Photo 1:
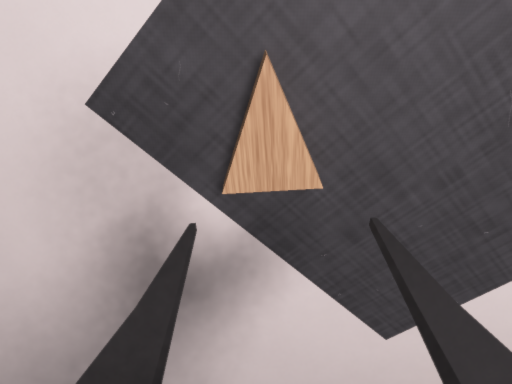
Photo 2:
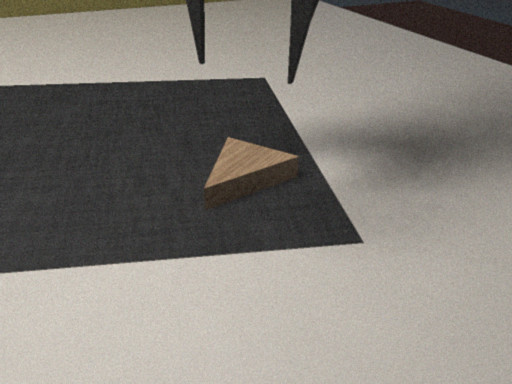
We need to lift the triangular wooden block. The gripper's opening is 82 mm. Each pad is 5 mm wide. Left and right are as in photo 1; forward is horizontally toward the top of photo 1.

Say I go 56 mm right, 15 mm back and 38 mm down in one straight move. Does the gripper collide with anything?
No
